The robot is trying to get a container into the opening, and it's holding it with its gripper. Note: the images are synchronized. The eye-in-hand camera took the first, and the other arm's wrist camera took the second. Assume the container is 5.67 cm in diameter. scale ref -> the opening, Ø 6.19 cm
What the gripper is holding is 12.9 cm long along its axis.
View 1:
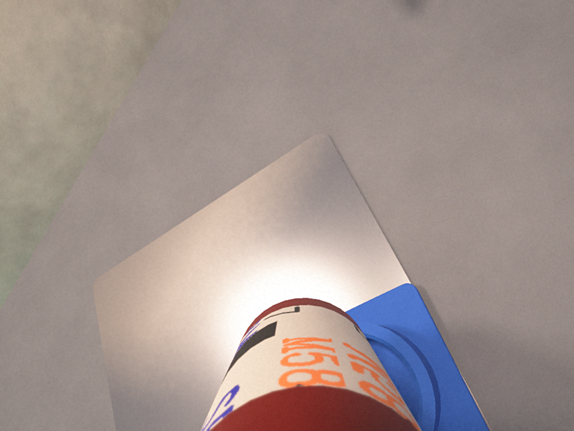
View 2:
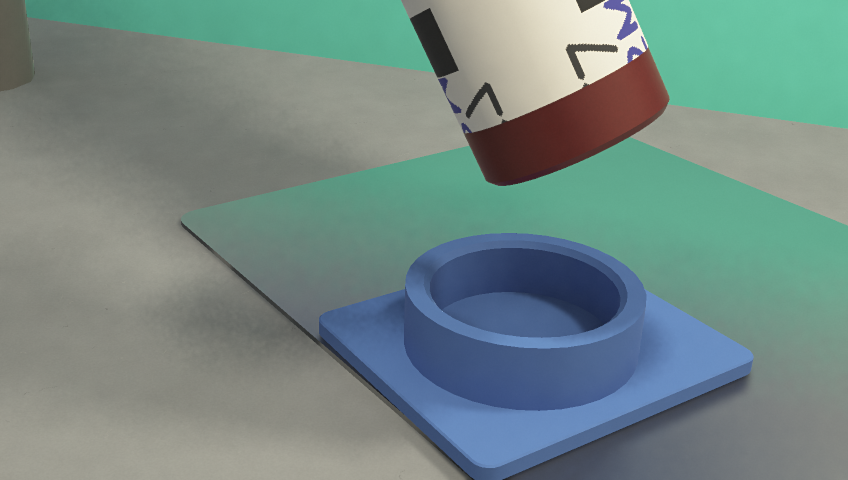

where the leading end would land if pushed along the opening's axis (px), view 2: (561, 310)

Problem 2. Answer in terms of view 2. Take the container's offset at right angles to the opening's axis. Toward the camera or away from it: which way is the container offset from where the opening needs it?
Toward

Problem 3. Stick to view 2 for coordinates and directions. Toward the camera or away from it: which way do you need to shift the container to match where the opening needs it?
Away
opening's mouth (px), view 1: (357, 398)
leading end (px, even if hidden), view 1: (303, 363)
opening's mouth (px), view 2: (524, 284)

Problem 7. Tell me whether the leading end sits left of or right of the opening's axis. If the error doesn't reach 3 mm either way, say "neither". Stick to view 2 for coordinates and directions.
right
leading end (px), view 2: (578, 144)
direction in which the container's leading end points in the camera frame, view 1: [0.00, 0.00, 1.00]
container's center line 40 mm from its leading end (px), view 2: (520, 15)

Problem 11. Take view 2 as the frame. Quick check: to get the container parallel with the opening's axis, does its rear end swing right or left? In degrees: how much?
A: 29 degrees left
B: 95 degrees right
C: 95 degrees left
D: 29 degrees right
D

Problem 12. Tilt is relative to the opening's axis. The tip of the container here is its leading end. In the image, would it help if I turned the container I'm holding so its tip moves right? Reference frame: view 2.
No

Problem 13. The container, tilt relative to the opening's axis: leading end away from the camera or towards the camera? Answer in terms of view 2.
towards

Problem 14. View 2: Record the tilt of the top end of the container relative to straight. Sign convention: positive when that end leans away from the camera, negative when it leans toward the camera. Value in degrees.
10°
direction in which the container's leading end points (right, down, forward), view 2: [0.43, 0.88, 0.18]
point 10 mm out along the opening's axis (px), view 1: (351, 400)
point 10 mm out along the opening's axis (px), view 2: (527, 257)
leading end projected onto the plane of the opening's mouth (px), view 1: (344, 361)
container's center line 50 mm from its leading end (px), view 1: (307, 420)
